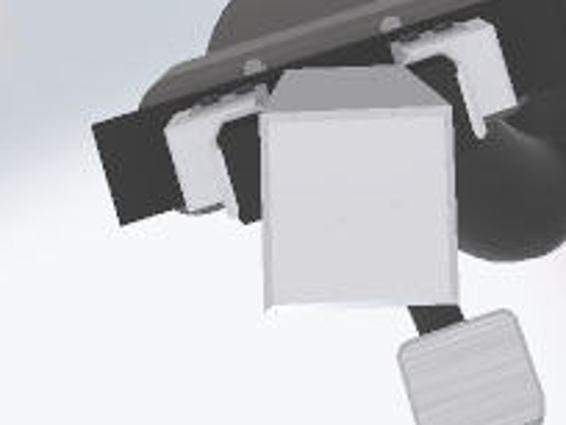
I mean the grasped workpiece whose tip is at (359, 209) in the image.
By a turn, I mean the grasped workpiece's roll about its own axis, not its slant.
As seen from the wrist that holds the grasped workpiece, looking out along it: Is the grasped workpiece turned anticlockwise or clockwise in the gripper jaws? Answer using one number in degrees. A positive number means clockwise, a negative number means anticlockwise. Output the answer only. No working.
-15
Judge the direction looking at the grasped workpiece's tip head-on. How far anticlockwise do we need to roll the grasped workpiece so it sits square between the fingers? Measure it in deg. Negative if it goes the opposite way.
15
